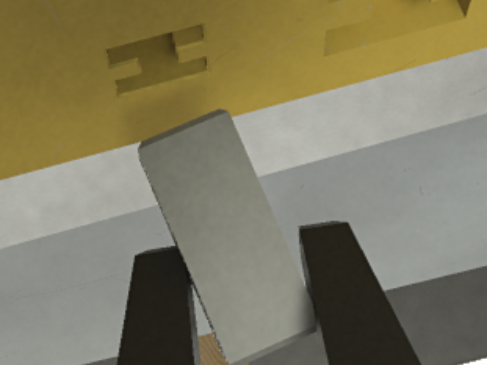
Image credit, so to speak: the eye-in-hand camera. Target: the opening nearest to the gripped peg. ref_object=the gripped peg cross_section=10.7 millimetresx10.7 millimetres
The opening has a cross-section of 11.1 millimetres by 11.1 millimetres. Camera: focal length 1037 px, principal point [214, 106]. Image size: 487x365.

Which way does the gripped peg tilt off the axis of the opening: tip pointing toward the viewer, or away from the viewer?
toward
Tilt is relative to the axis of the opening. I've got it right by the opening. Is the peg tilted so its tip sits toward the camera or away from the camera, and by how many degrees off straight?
Tip toward the camera, 20.1°
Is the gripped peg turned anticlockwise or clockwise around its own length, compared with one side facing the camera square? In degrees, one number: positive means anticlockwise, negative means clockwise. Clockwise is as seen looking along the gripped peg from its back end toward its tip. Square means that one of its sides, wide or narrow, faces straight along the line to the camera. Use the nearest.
-4.2
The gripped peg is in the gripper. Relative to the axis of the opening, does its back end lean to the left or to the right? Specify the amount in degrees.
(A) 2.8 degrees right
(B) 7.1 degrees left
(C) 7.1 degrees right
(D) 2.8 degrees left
C
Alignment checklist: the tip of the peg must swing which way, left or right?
right
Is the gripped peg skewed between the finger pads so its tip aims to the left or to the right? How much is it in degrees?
14.6 degrees left
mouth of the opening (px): [159, 62]
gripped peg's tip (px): [179, 129]
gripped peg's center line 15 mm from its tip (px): [232, 253]
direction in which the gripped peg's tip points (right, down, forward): [-0.40, -0.91, 0.10]
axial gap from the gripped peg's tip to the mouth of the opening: 9.1 mm
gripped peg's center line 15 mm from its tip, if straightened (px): [214, 252]
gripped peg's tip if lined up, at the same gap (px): [179, 129]
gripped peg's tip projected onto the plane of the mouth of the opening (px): [159, 62]
